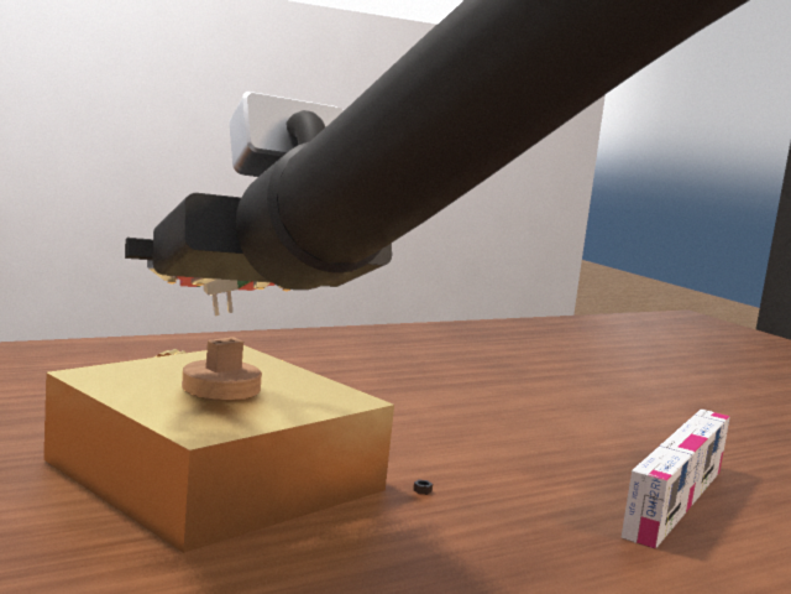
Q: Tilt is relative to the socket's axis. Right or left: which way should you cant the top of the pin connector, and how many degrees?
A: Right, 10 degrees
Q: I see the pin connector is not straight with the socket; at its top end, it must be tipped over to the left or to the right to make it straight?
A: It must be tipped to the right.
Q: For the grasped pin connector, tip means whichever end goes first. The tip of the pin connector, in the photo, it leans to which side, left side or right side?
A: right
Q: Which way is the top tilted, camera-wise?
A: Toward the camera.
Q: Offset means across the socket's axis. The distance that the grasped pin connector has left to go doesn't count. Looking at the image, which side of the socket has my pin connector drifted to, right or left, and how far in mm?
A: Left, 2.2 mm
